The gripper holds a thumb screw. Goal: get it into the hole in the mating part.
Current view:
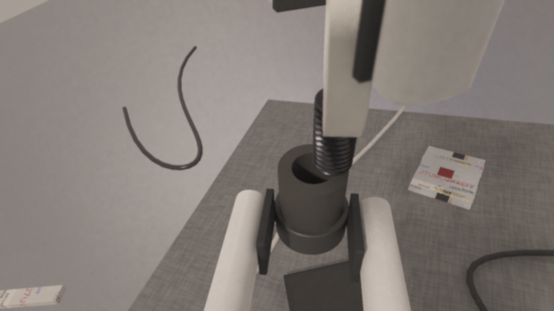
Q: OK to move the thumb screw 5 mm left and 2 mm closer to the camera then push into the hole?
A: No. Swing the thumb screw's rear end 4 deg farther from the camera, pivoting on its leading end. Then make that move, and slide it straight in.
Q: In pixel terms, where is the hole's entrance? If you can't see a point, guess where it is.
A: (312, 167)
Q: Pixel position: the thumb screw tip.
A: (332, 161)
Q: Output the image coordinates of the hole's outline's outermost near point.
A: (311, 184)
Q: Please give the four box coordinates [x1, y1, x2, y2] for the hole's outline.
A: [291, 153, 334, 184]
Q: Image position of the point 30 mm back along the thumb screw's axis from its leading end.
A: (342, 52)
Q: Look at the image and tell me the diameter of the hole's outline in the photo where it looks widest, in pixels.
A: 43 px
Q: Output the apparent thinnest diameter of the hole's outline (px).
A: 31 px
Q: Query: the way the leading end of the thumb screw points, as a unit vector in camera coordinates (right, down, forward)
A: [0.06, 0.67, 0.74]
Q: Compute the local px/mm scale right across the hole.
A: 4.1
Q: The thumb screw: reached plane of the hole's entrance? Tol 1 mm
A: yes
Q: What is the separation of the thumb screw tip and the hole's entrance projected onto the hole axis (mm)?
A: 1 mm
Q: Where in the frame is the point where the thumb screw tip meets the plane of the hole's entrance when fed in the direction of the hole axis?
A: (332, 163)
